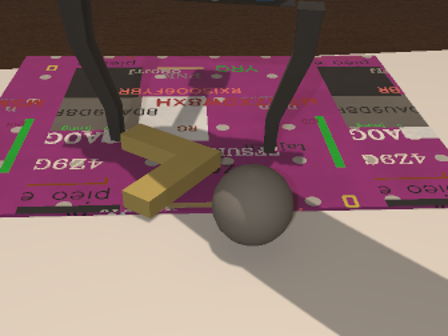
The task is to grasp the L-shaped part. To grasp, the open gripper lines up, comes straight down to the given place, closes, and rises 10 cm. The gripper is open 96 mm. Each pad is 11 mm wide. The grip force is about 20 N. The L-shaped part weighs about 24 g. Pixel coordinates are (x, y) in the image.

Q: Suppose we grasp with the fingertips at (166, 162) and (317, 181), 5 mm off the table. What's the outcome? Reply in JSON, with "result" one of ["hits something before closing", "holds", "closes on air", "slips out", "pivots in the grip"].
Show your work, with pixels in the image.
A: Way in: a finger hits the L-shaped part at (167, 151).
Answer: {"result": "hits something before closing"}
